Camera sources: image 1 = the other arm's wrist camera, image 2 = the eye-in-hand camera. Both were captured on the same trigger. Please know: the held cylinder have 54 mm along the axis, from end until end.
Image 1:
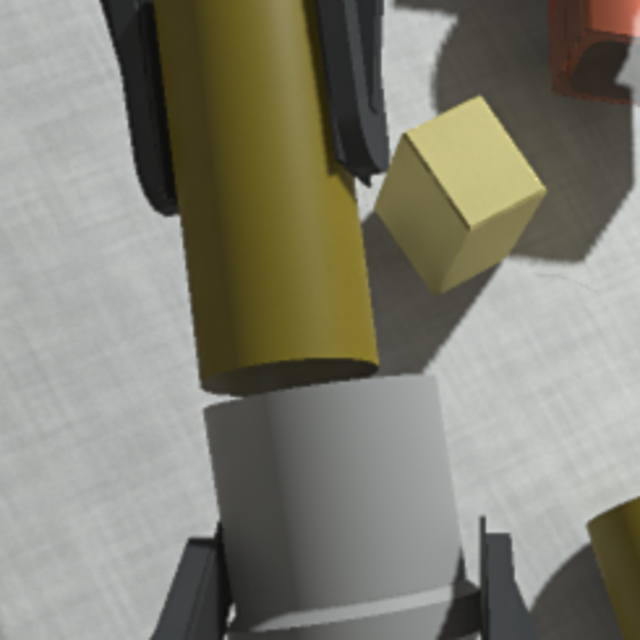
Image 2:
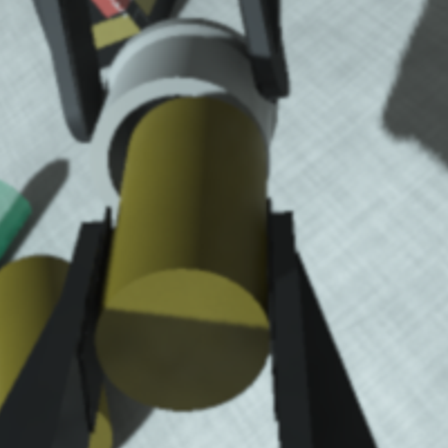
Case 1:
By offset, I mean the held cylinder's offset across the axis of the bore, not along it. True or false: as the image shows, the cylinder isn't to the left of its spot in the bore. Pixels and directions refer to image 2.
True

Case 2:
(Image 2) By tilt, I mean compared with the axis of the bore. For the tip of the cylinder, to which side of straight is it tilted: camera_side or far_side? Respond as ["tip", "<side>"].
["tip", "camera_side"]

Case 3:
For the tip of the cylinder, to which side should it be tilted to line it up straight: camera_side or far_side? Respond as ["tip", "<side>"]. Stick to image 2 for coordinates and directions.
["tip", "far_side"]

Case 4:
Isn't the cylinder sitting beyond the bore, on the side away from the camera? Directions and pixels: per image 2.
No

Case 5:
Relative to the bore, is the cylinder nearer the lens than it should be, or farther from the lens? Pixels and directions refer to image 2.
Nearer

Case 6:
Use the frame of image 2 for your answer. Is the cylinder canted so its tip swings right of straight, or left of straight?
Left

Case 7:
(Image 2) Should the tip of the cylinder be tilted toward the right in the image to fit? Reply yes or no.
yes

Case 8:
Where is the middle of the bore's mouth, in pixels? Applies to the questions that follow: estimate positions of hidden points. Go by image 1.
[320, 393]

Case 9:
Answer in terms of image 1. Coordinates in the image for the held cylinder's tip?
[290, 378]

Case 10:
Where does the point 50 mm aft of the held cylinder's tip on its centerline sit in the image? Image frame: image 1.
[244, 14]

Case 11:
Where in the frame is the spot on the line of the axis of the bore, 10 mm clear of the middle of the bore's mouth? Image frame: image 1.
[309, 318]

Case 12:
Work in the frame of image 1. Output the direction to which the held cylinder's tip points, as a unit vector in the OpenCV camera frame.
[0.14, 0.99, -0.09]

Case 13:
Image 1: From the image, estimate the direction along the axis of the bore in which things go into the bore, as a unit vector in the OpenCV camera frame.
[0.15, 0.99, 0.03]

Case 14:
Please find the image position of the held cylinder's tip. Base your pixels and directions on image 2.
[197, 158]

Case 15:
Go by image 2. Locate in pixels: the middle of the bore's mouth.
[180, 163]

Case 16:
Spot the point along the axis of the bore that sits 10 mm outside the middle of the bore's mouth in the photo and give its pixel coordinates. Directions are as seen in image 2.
[176, 184]

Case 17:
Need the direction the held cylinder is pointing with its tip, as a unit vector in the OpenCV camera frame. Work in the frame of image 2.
[-0.09, -0.46, 0.88]

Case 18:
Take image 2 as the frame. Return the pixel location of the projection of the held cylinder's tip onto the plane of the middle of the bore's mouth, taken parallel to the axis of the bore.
[198, 153]

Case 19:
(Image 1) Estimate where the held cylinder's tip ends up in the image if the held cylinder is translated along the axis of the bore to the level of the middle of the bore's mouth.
[293, 396]

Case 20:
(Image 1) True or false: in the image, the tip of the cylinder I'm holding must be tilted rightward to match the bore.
True

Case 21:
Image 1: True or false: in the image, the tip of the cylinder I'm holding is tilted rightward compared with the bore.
False

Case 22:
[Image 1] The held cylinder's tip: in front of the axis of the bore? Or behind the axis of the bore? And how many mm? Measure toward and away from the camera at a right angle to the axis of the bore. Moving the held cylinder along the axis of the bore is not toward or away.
In front, 0.6 mm

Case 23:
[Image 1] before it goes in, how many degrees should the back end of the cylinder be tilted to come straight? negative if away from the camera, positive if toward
+6.5°
